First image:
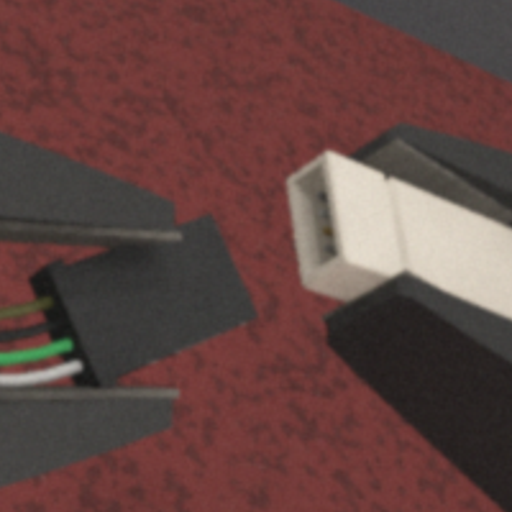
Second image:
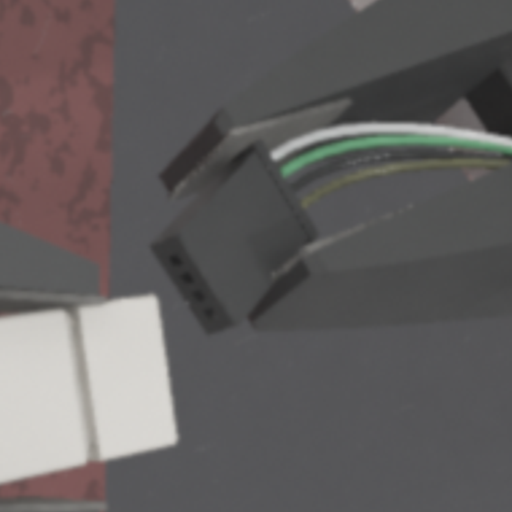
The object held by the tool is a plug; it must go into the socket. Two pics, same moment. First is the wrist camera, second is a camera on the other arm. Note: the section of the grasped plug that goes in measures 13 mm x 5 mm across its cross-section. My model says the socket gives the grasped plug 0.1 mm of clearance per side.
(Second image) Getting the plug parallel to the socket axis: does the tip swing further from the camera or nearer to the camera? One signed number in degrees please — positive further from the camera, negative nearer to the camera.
16

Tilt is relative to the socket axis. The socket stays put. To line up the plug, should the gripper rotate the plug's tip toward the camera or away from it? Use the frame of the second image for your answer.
Rotate the tip 16° away from the camera.

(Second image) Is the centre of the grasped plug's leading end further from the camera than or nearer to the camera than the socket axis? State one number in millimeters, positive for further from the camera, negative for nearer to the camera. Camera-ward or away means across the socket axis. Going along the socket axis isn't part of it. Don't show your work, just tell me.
4

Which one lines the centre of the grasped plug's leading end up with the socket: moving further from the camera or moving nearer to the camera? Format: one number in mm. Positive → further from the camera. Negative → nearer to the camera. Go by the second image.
-4

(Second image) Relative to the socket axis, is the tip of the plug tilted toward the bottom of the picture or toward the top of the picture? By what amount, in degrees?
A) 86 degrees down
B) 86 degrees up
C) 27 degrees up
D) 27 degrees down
D

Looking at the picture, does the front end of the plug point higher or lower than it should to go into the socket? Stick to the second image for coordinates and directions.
lower

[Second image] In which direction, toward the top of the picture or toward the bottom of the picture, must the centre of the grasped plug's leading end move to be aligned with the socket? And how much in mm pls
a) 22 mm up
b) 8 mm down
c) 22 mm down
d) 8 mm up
b

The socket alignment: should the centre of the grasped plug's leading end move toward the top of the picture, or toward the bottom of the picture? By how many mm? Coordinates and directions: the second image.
down, 8 mm

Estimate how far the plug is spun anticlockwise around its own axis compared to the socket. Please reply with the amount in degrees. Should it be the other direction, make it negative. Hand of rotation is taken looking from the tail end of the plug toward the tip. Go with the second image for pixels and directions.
-7

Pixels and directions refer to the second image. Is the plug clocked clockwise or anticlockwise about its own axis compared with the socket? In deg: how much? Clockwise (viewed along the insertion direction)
clockwise, 7 degrees

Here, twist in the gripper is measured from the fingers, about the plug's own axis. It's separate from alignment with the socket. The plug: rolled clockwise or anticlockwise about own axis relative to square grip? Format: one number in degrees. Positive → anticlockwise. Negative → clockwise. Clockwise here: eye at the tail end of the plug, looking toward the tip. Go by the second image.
16

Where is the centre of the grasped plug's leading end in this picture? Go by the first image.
(225, 270)

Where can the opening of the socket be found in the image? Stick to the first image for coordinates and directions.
(314, 218)

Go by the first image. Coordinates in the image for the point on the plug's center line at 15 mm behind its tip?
(121, 311)

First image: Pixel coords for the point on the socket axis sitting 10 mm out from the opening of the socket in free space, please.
(253, 195)

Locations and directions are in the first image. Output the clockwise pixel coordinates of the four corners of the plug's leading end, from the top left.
(191, 227), (212, 212), (260, 315), (237, 327)

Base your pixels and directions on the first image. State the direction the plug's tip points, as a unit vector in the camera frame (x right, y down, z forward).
[0.80, -0.31, 0.52]

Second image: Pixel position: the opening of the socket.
(147, 370)

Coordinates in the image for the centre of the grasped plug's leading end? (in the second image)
(192, 287)

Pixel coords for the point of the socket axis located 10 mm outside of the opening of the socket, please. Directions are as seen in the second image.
(218, 357)

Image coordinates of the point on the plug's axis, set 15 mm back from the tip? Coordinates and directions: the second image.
(248, 223)

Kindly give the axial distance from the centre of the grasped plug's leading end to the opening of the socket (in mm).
11 mm

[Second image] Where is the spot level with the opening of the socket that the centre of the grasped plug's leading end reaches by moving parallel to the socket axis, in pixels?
(112, 298)

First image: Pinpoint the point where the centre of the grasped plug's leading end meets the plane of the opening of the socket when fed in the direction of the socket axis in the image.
(296, 293)

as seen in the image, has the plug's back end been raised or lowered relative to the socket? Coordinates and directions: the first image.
it's been lowered.

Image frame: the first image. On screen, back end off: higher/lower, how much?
Lower, 31°
